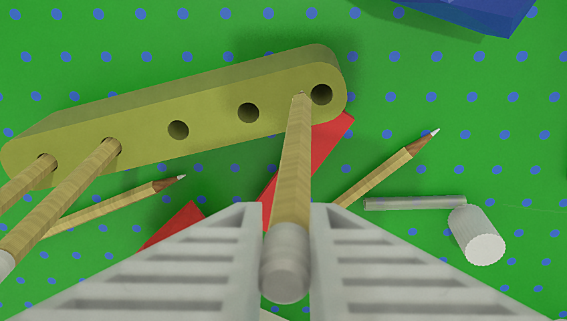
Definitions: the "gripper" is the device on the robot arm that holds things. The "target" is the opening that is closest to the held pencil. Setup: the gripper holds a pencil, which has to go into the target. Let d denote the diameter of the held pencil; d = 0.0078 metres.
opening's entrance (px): (321, 95)
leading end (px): (302, 91)
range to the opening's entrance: 18.0 cm
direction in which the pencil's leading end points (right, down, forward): [0.06, -0.37, 0.93]
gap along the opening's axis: 0 mm
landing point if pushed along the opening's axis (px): (302, 91)

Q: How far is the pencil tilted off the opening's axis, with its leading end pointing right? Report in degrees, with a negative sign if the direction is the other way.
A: 1.2

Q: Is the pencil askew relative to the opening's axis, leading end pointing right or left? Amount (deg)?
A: 1.2 deg right

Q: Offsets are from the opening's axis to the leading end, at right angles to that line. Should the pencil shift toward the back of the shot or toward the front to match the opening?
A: Toward the back

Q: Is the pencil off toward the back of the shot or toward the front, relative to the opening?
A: Toward the front

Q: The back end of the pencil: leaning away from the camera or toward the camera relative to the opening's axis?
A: toward

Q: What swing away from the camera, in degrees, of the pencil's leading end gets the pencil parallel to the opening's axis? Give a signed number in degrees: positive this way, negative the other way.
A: -3.8
